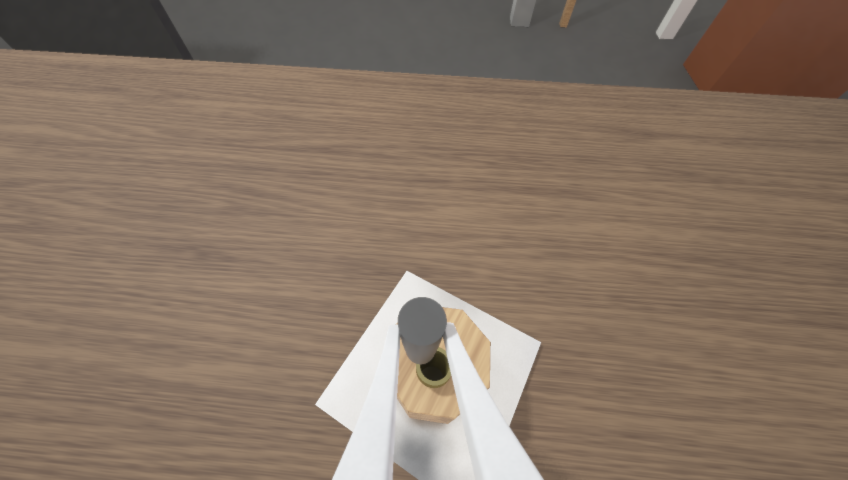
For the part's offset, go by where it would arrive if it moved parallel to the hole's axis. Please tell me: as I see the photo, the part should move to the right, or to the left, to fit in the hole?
To the right
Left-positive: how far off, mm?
6.8 mm
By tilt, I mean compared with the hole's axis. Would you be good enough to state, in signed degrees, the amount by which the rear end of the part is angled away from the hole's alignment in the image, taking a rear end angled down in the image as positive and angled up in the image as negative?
+2°
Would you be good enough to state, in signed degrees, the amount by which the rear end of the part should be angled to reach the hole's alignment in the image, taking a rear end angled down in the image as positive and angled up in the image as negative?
-2°
